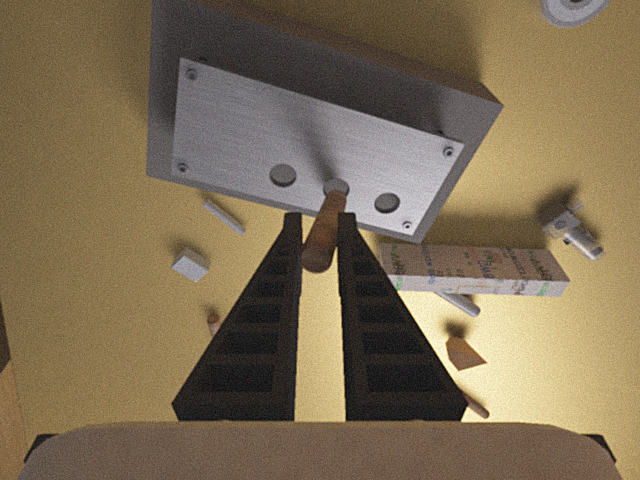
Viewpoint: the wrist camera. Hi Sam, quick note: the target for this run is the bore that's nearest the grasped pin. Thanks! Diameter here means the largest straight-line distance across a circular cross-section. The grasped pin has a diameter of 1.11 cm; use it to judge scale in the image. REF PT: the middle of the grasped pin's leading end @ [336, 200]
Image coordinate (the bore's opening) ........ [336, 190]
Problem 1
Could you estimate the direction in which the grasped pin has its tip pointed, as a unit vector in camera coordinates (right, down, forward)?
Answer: [0.12, -0.34, 0.93]

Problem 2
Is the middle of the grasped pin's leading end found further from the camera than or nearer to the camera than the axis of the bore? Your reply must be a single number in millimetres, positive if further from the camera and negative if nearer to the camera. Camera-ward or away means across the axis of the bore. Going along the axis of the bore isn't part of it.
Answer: +3

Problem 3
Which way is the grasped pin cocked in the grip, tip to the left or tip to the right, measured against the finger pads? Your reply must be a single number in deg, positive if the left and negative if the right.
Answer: -7

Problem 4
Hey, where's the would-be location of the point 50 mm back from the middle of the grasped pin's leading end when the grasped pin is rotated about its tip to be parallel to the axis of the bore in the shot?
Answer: [340, 269]

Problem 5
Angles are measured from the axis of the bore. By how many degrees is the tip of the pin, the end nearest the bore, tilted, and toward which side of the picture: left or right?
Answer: 6° to the right

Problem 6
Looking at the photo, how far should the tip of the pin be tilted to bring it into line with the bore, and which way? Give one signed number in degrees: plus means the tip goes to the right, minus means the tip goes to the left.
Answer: -6°

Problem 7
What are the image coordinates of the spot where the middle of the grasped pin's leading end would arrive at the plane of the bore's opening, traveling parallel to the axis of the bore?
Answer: [335, 195]

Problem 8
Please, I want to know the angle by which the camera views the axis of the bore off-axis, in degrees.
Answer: 32°

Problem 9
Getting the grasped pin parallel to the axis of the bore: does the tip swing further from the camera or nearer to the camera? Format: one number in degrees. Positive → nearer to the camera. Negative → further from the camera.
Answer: +20

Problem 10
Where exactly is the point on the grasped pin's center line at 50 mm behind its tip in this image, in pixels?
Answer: [324, 231]

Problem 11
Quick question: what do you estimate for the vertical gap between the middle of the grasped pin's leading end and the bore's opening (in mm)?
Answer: 4 mm

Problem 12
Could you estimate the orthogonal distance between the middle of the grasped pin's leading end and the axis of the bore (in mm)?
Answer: 3 mm

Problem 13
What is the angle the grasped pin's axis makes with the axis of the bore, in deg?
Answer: 21°
